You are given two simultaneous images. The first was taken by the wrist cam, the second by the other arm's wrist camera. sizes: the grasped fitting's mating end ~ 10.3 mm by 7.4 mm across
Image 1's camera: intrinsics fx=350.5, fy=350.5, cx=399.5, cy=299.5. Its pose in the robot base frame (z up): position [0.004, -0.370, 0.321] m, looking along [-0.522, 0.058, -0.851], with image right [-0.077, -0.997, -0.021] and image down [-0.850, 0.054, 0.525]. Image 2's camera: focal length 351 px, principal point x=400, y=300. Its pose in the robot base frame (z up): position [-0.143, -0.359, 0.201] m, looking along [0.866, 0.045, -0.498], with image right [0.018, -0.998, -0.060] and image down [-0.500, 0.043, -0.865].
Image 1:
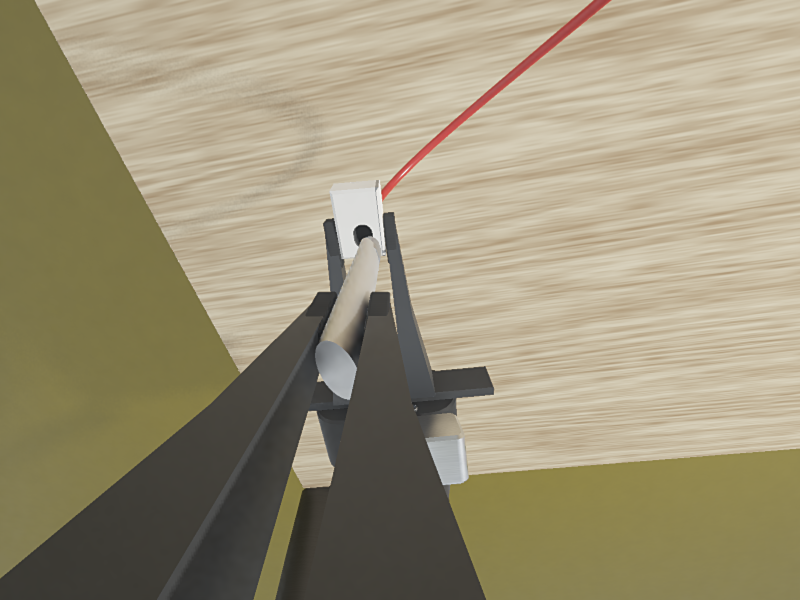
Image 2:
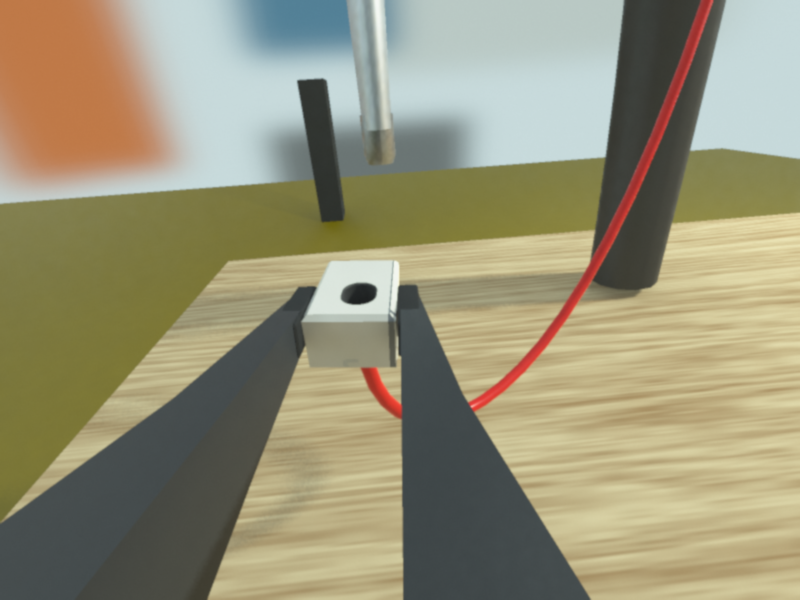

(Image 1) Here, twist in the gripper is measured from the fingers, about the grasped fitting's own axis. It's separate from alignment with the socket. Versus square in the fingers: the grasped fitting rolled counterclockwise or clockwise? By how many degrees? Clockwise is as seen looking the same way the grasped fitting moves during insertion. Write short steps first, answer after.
Across its leading end, its midline runs from x=364, y=248 to x=379, y=245
Square in the fingers, that would run from x=364, y=246 to x=379, y=246
So it's rolled about 15° counterclockwise
Answer: counterclockwise, 15 degrees
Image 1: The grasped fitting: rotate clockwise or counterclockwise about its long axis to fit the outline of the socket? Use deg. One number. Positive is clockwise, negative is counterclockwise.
10
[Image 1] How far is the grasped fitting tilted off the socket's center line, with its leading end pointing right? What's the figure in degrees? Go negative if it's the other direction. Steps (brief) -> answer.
Leading end at x=371, y=246
50 mm back along its center line: x=354, y=313
If it were straight, that would be at x=363, y=315
The difference has a component of 10.1 px left
At about 3.49 px/mm, that's 10.1 / 3.49 = 2.9 mm
Its back end leans asin(2.9 / 50) = 3° that way, so its leading end points right
Answer: 3
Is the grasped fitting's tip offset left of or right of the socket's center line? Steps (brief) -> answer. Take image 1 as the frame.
Leading end at x=371, y=246, socket at x=363, y=236
Gap along the axis ≈ 32.3 mm
Pushed straight in, it lands at x=374, y=220
Its miss has a component of 9.2 px right
Scale that way ≈ 2.04 px/mm
Offset = 9.2 / 2.04 = 4.5 mm
Answer: right
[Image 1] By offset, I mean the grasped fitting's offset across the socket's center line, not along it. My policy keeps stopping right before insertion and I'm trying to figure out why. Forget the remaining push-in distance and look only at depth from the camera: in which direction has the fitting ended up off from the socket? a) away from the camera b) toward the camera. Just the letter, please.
b
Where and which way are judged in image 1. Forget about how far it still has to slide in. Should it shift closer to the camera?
No
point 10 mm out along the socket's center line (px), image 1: x=361, y=244
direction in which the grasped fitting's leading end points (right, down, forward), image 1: [0.03, -0.51, 0.86]
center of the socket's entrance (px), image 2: x=359, y=293
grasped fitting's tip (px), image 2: x=380, y=162
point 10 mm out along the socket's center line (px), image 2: x=356, y=259
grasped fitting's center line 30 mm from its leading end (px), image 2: x=365, y=6
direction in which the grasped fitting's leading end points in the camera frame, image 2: [0.07, 0.87, 0.49]
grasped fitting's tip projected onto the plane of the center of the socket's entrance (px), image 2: x=385, y=279
